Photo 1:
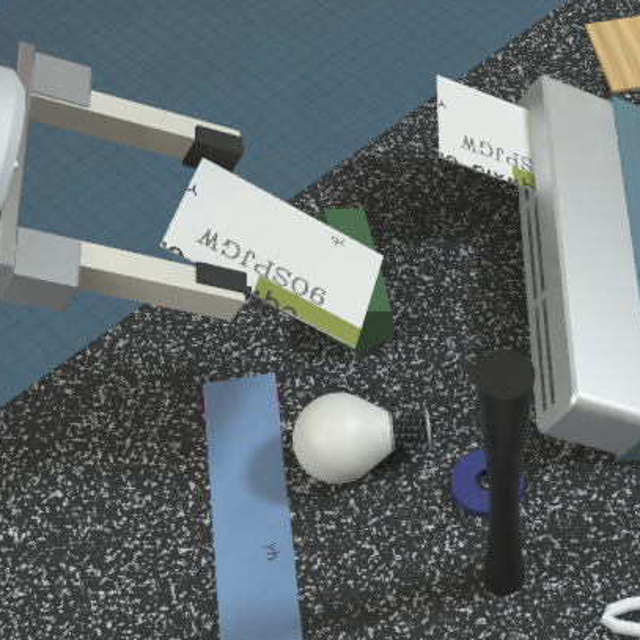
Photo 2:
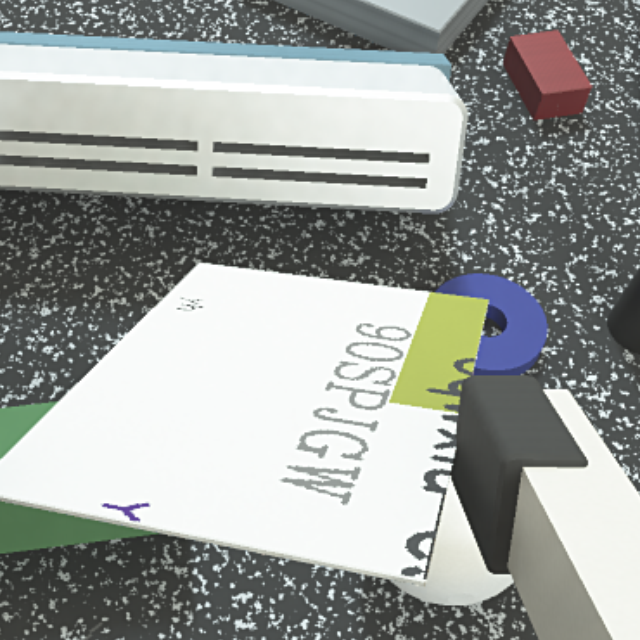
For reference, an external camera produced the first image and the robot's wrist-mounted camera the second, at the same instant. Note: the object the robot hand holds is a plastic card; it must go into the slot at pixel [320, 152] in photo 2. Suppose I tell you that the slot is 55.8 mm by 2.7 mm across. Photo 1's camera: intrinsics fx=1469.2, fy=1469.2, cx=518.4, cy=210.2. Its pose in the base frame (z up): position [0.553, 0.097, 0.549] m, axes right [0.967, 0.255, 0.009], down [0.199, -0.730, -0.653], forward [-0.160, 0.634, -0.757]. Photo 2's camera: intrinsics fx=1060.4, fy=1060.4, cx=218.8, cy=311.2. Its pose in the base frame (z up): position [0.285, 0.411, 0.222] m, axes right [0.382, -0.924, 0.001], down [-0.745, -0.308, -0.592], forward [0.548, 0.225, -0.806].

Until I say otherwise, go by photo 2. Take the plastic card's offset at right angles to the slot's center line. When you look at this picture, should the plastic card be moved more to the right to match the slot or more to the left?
left
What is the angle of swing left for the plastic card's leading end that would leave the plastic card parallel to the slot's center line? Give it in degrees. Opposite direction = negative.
14
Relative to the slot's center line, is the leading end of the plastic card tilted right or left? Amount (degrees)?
Right, 14°
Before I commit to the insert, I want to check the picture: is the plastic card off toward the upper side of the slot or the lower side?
It's off toward the lower side in the picture.
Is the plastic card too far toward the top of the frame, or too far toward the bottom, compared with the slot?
Too far toward the bottom
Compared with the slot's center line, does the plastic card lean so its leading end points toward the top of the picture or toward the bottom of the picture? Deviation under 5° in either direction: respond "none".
none
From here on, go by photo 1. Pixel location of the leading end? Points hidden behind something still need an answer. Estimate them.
(369, 300)
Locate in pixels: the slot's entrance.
(548, 349)
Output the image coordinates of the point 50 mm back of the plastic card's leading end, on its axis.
(262, 243)
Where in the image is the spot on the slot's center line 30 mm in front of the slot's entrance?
(488, 331)
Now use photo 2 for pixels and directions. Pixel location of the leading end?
(338, 282)
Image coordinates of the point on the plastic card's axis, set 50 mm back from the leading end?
(267, 398)
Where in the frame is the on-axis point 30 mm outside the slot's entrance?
(323, 185)
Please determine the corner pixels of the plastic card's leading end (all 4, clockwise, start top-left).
(206, 263), (480, 298), (480, 302), (206, 267)
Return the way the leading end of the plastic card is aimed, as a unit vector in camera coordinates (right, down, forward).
[0.30, -0.36, 0.88]
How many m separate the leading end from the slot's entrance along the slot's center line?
0.086 m
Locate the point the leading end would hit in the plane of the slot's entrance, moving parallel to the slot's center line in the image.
(325, 160)
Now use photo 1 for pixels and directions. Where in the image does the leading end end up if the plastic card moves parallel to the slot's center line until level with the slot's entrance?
(546, 354)
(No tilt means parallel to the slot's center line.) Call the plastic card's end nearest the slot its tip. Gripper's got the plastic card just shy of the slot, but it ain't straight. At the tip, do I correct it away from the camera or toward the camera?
Away
